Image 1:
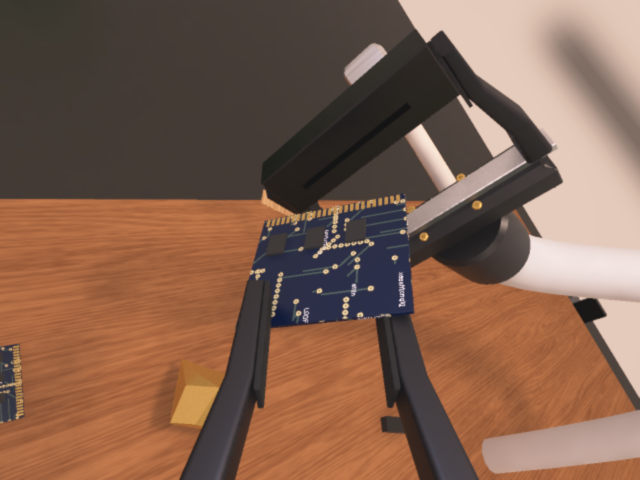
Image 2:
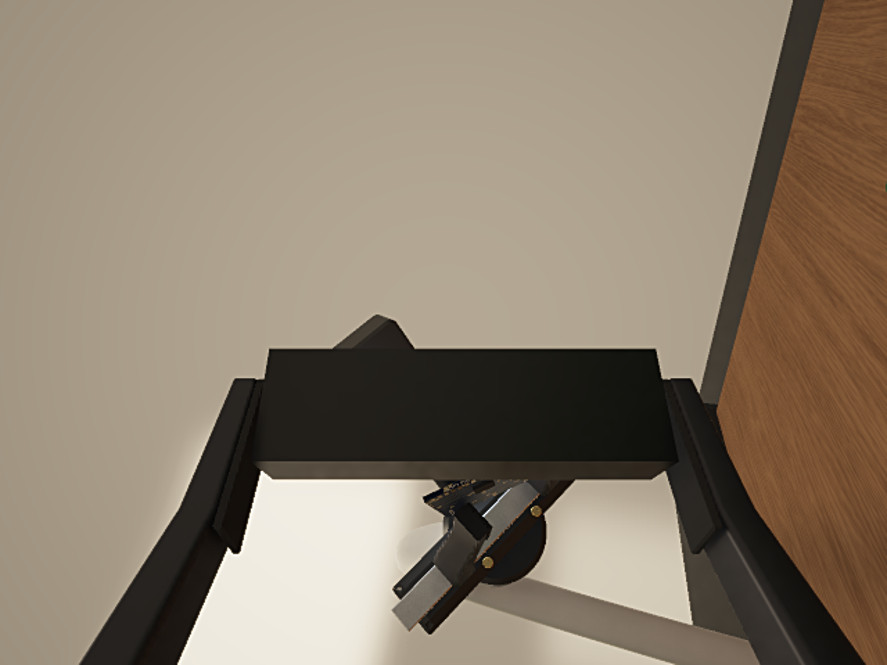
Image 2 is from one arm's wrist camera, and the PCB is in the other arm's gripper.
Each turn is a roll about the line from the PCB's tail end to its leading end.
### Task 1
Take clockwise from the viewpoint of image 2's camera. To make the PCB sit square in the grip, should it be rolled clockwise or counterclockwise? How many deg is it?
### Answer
21° counterclockwise
